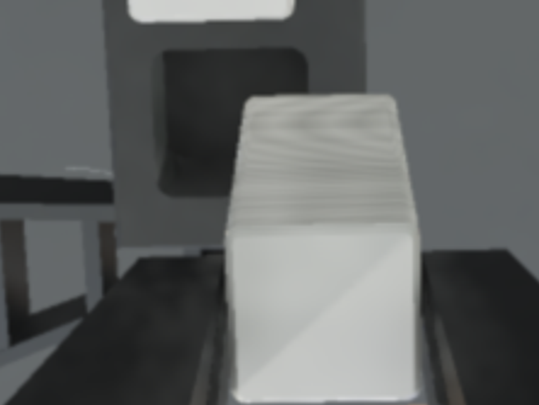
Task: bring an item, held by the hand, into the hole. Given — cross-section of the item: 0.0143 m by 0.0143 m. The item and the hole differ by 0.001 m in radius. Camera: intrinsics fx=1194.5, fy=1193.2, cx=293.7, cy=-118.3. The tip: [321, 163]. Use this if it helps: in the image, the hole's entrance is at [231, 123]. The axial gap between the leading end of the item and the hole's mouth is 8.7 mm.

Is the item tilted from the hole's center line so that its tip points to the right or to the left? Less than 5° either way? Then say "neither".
neither
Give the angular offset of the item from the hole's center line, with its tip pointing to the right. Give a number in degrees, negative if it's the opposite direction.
0
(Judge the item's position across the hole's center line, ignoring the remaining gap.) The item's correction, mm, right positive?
-9.3 mm
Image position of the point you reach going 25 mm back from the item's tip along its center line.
[324, 301]
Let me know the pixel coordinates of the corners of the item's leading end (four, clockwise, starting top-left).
[251, 100], [389, 97], [390, 225], [255, 228]
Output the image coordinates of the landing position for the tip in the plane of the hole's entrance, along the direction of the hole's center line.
[320, 128]
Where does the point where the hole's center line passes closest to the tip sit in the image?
[225, 158]
